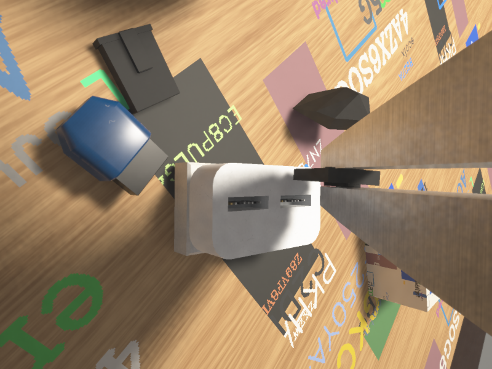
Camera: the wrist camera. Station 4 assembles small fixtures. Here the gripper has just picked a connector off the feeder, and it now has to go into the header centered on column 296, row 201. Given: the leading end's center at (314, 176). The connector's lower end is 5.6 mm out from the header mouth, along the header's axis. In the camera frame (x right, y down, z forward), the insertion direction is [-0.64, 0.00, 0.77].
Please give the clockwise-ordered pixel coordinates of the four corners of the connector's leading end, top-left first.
(293, 168), (334, 172), (333, 182), (292, 180)
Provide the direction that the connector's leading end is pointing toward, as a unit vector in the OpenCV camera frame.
[-0.31, -0.02, 0.95]
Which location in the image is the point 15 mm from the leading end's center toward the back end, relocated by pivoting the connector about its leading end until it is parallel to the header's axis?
(347, 175)
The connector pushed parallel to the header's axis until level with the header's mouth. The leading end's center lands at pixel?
(303, 176)
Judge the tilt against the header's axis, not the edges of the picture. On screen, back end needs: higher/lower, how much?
Higher, 2°
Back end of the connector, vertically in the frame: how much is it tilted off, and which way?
2°, down
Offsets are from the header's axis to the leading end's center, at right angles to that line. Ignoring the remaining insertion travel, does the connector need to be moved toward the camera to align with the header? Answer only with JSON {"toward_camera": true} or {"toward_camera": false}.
{"toward_camera": true}
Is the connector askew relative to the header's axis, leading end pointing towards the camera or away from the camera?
Away
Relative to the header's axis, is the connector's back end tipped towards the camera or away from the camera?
Towards
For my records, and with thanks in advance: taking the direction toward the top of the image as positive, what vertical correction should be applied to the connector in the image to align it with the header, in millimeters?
-10 mm
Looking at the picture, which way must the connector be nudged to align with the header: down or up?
Down
